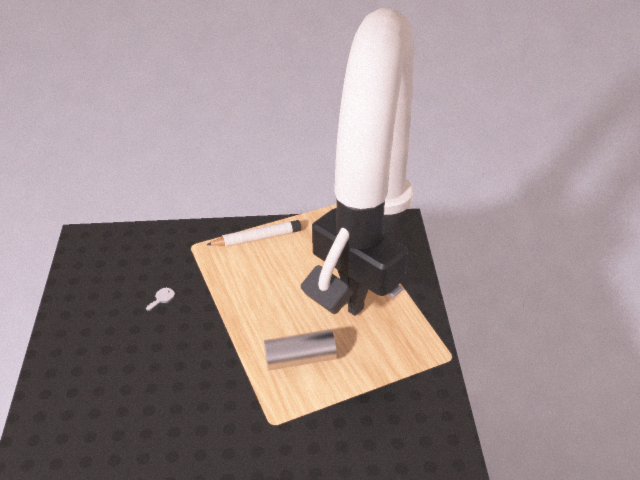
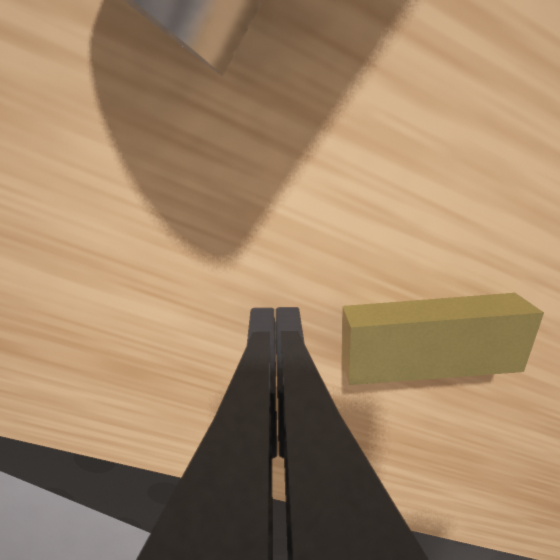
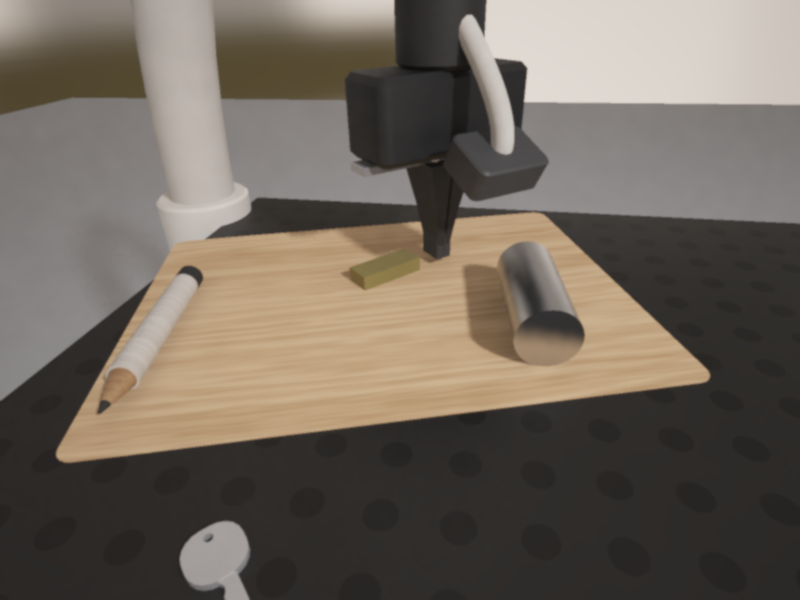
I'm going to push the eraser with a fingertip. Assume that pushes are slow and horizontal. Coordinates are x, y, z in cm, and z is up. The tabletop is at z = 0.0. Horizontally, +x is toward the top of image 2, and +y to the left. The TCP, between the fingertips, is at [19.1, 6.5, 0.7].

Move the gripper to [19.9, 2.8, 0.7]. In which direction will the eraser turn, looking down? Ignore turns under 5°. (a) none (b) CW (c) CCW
b

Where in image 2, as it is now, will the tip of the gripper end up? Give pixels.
[404, 310]
